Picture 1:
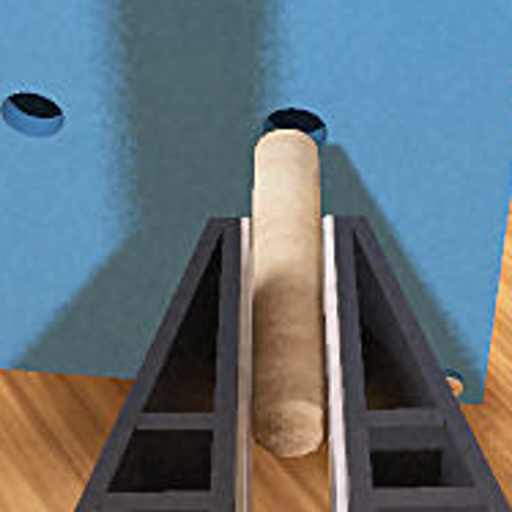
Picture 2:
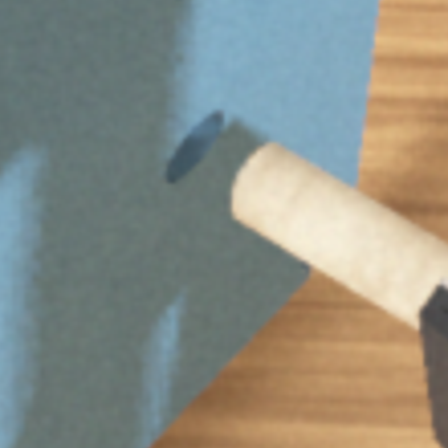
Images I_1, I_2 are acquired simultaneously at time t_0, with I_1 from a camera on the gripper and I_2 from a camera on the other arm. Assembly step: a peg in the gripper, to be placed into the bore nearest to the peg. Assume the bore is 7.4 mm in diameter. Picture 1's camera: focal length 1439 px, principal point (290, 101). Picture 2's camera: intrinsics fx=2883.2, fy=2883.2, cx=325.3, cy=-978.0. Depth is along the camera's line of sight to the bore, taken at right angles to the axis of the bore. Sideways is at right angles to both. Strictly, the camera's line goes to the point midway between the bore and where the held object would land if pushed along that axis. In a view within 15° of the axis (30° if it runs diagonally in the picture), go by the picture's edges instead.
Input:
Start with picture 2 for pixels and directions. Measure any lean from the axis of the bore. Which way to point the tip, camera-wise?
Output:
Toward the camera.

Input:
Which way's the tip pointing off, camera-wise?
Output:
Away from the camera.

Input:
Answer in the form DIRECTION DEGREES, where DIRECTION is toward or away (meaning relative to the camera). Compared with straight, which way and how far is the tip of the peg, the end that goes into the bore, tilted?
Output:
away 8

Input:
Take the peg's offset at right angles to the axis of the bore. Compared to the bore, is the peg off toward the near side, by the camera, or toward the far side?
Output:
Toward the near side, 3.7 mm.

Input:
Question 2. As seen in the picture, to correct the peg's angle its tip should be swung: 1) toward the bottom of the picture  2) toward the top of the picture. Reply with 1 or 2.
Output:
2

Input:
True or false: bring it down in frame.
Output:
True

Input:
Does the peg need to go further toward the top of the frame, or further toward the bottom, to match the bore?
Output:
Further toward the bottom
